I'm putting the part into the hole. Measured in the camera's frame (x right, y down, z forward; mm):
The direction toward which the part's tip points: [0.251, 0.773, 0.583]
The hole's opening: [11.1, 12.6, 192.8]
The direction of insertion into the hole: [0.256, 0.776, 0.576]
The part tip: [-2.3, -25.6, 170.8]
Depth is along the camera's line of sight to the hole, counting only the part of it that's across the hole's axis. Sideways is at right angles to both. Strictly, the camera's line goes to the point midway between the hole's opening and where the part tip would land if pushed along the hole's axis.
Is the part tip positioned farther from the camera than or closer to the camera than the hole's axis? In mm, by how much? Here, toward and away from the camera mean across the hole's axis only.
5.3 mm farther
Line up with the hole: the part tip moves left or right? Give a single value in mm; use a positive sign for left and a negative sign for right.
-1.0
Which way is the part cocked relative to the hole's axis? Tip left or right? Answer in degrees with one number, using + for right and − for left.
0
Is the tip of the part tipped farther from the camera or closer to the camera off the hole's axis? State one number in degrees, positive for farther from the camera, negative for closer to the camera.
0
